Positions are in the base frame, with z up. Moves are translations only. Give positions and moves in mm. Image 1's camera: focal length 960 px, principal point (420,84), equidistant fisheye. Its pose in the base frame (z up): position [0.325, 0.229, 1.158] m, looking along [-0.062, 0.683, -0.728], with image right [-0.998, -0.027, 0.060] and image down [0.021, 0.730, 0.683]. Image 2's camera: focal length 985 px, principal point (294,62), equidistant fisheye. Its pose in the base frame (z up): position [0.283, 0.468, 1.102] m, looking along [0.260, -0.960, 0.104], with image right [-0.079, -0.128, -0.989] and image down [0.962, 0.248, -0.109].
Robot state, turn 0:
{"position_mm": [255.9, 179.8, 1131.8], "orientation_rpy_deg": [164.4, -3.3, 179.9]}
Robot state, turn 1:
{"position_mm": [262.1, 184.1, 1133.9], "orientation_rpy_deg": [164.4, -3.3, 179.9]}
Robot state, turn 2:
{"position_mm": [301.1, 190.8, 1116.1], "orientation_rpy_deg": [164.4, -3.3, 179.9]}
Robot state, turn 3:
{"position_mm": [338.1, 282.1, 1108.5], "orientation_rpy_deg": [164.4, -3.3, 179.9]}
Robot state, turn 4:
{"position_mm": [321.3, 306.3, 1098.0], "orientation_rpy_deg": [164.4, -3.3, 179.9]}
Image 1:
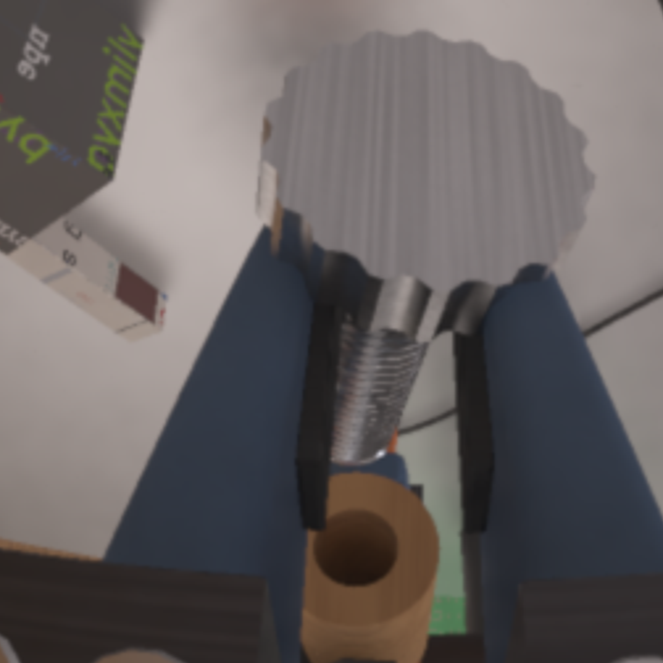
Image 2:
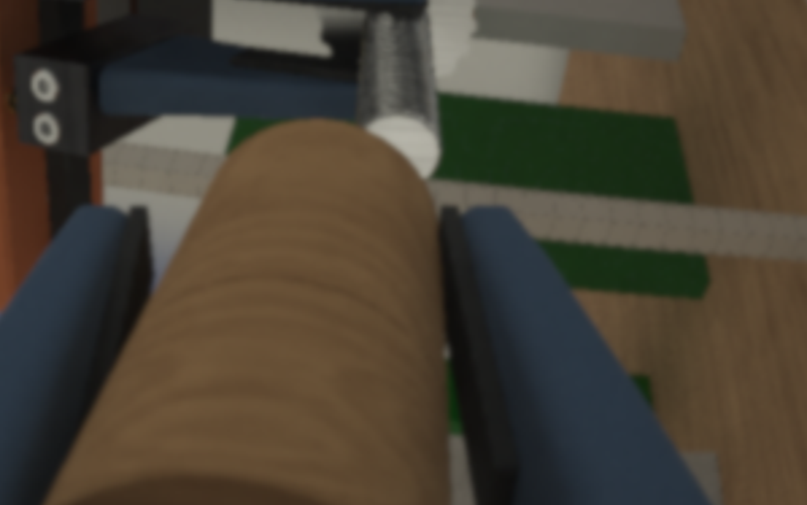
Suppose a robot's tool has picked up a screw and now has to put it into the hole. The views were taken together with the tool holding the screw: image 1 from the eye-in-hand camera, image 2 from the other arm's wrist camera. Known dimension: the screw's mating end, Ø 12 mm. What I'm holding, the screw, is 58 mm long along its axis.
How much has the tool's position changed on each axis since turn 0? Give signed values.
[65.4, 126.5, -33.8]
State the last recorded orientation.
[164.4, -3.3, 179.9]
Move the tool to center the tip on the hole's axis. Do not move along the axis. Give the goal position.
[321.5, 306.4, 1106.1]
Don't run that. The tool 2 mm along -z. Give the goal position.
[321.3, 306.3, 1096.0]
